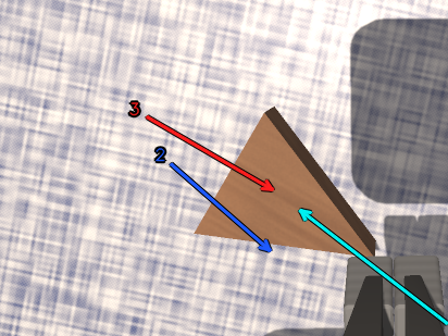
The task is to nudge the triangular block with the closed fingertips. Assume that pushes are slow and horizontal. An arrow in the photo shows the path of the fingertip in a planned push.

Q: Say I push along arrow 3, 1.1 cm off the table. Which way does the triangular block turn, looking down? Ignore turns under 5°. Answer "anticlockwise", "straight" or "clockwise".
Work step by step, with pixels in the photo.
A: The push goes from [147, 117] to [271, 189].
In the photo, it goes mostly right.
The center of mass is at [282, 194].
The push's line passes through the center of mass.
Pushing right, through the center of mass, slides it with almost no turn.
Answer: straight
